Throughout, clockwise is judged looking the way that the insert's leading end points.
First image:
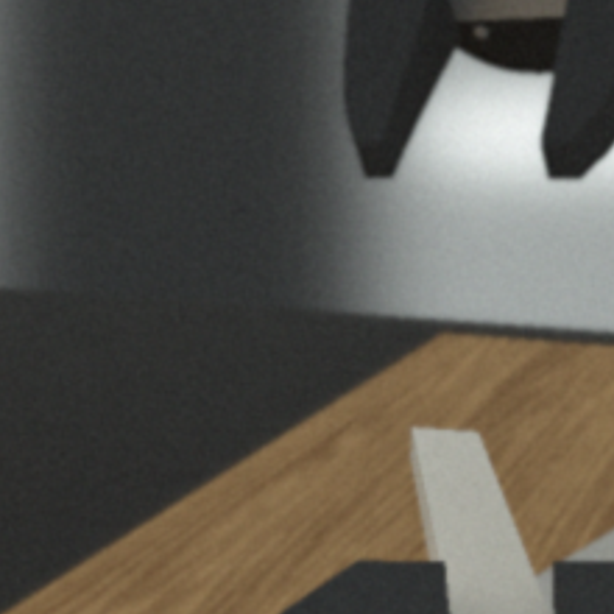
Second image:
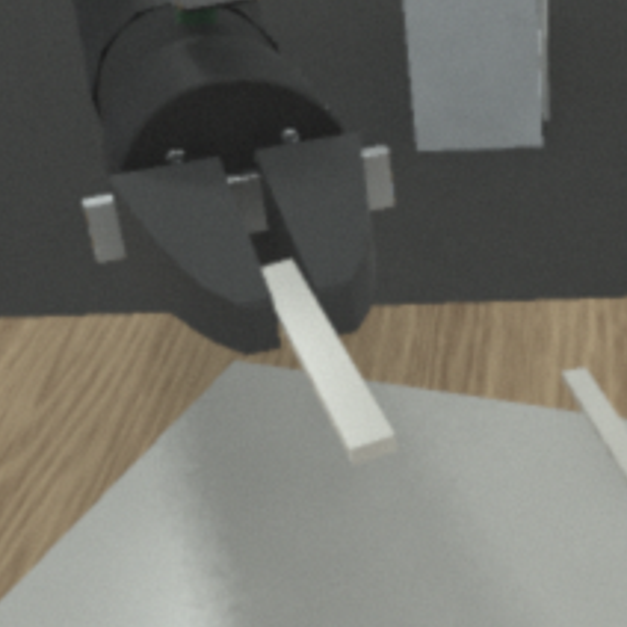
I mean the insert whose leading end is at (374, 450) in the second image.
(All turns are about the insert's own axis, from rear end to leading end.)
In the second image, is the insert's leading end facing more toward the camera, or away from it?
toward

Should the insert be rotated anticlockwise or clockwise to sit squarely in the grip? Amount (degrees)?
anticlockwise, 5 deg

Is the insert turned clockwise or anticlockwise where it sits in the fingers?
clockwise
